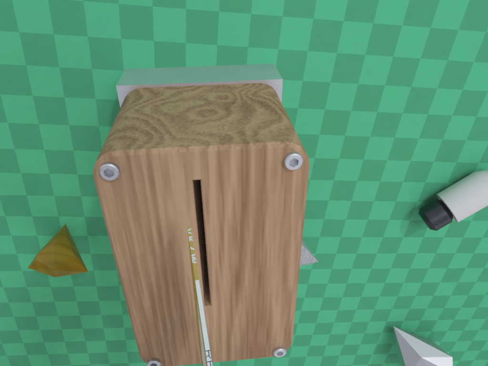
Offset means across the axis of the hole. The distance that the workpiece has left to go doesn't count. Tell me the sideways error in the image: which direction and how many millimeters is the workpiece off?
Left, 2.6 mm
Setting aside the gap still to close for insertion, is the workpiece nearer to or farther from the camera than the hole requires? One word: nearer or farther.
farther
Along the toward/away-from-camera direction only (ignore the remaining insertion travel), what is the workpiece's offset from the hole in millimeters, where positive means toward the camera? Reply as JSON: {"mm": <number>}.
{"mm": -3.9}
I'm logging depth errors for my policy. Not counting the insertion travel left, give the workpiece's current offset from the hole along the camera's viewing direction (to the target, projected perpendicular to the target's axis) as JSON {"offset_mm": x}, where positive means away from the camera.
{"offset_mm": 3.9}
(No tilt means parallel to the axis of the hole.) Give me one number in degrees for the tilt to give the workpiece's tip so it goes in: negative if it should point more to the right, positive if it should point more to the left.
-7°
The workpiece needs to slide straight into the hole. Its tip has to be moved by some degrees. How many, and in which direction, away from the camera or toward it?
5 degrees, away from the camera.
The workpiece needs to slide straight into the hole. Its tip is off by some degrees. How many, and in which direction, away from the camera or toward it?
5 degrees, toward the camera.
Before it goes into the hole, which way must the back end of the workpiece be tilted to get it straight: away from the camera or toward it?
The back end must be tilted 5° toward the camera.
